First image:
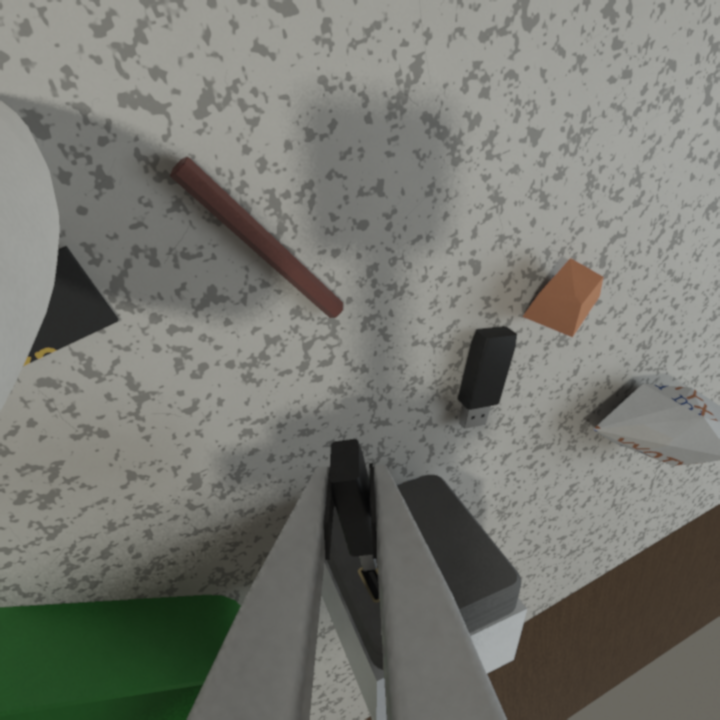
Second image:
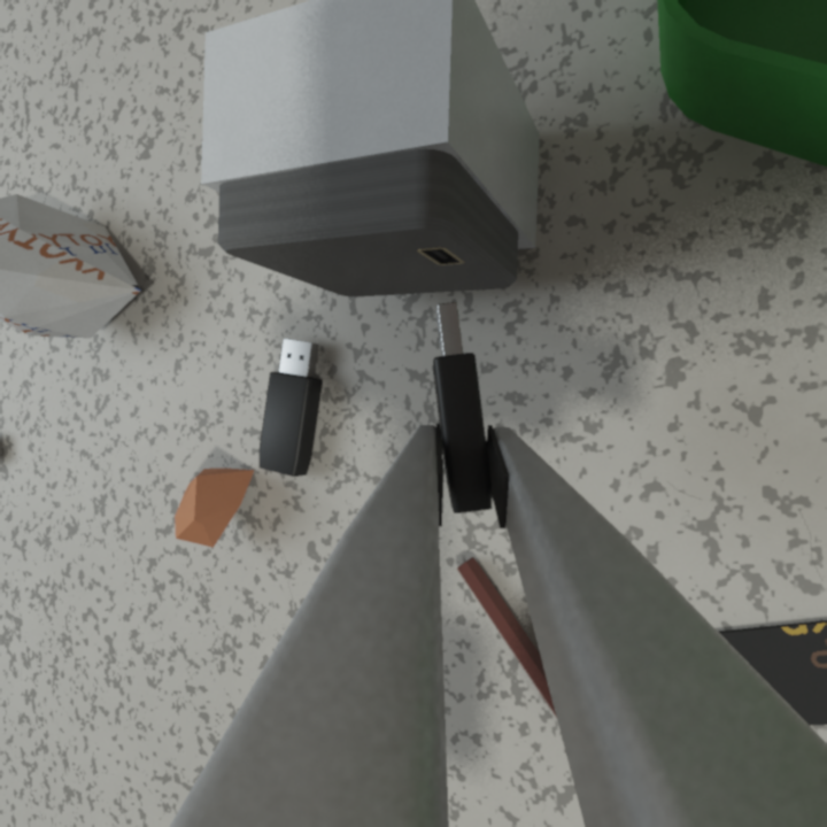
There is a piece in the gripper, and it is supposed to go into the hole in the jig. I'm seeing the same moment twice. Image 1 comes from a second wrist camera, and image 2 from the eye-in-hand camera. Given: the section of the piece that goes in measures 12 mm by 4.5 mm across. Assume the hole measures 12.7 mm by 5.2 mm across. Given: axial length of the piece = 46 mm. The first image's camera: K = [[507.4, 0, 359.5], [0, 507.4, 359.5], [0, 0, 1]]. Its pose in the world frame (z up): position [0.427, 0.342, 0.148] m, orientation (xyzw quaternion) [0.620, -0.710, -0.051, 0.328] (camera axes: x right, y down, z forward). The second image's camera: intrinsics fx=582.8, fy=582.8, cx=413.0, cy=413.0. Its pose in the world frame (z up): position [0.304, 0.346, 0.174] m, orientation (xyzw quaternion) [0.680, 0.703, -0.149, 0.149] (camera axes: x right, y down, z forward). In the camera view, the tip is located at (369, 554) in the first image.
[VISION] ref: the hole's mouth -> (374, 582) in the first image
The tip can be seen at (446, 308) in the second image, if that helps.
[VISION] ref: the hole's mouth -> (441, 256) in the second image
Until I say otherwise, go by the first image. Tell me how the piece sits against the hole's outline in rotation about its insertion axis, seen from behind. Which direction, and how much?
Clockwise, 23 degrees
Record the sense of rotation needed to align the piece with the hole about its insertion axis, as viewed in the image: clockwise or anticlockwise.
anticlockwise
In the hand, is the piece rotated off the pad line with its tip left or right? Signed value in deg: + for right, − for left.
8
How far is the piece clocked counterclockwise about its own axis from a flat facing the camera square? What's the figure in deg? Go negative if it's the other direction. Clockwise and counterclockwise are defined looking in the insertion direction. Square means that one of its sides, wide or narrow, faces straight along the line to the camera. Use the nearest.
-11
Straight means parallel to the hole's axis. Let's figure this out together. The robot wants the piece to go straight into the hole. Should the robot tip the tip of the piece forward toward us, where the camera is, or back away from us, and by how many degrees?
Forward toward us, 3 degrees.
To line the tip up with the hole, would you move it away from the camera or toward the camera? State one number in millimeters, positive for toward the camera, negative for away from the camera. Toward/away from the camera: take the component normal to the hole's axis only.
2.9
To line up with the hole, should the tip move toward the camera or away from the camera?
toward
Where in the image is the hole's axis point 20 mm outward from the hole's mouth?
(374, 544)
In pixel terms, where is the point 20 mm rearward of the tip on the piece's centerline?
(359, 517)
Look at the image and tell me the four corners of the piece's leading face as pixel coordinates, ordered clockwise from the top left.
(362, 539), (375, 538), (376, 569), (363, 571)
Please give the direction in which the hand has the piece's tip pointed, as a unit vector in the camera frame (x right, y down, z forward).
[0.17, 0.81, 0.57]
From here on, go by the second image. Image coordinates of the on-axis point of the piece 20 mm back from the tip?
(456, 393)
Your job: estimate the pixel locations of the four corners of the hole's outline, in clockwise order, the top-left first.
(420, 250), (441, 248), (461, 262), (441, 264)
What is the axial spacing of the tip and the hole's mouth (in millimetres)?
11.3
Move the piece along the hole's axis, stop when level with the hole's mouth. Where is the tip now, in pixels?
(447, 260)
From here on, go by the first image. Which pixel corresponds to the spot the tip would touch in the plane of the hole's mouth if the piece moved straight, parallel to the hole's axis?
(369, 574)
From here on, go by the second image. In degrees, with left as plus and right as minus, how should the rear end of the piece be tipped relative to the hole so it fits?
+9°
